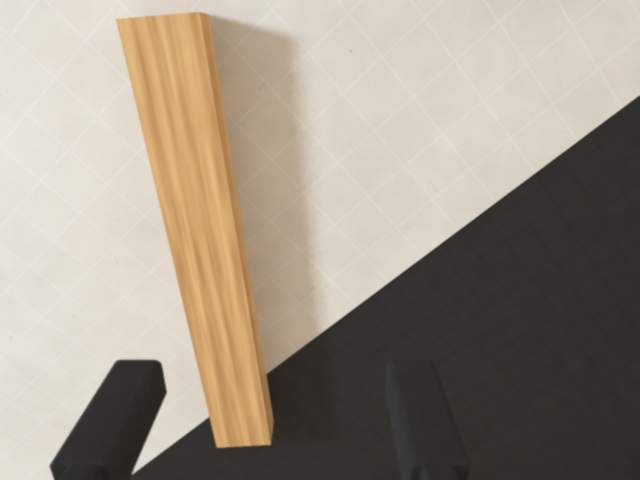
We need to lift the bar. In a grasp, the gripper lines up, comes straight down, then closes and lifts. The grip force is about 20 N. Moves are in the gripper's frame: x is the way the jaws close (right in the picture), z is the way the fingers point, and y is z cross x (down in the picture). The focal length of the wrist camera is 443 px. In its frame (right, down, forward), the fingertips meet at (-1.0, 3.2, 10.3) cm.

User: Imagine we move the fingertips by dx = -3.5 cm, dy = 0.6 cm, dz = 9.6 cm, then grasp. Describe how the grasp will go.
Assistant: It's held firmly, and lifts cleanly.
